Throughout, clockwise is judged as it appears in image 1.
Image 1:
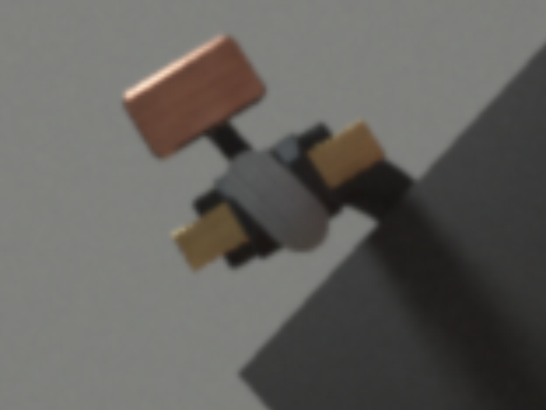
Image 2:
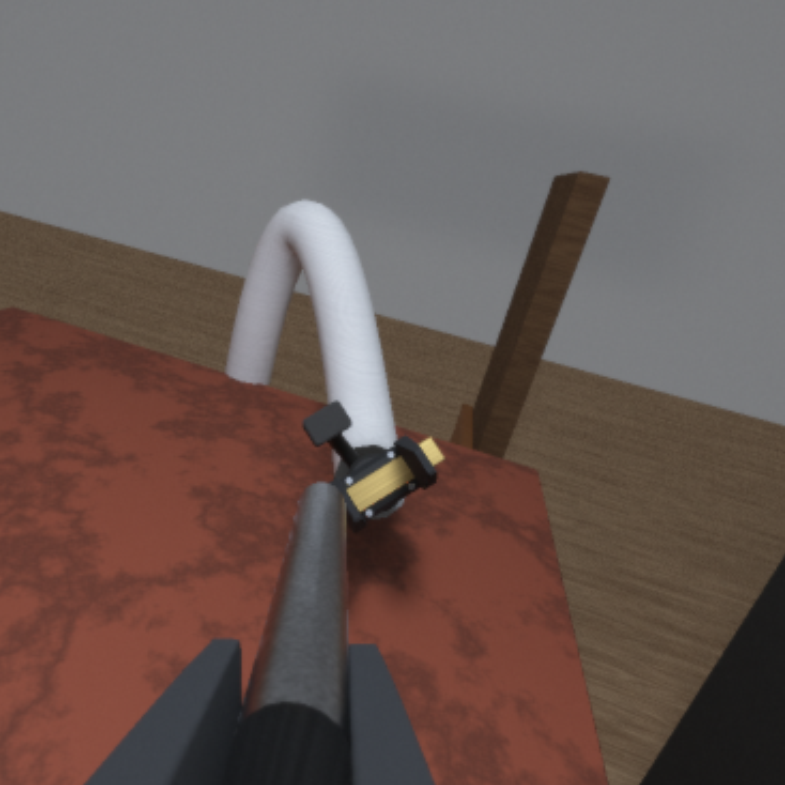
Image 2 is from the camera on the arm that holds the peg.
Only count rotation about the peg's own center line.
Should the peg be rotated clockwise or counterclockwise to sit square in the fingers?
clockwise
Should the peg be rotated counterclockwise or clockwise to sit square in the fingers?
clockwise
